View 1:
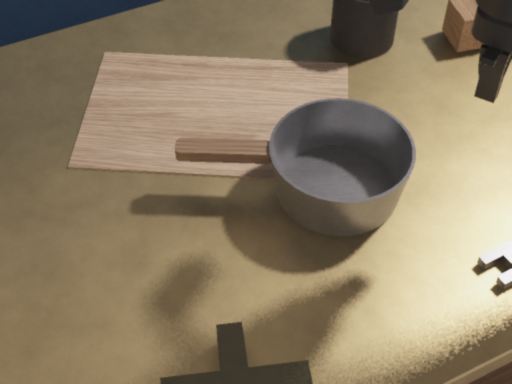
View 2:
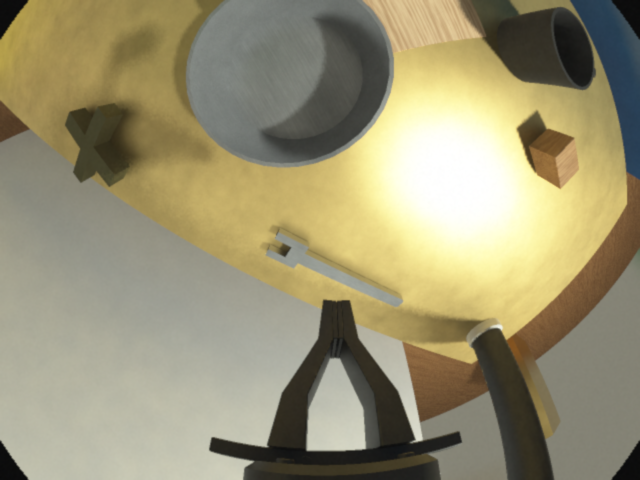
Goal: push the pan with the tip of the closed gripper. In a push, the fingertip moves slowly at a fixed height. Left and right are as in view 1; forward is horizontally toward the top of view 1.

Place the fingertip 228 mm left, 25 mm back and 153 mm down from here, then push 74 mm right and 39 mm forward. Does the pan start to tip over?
No
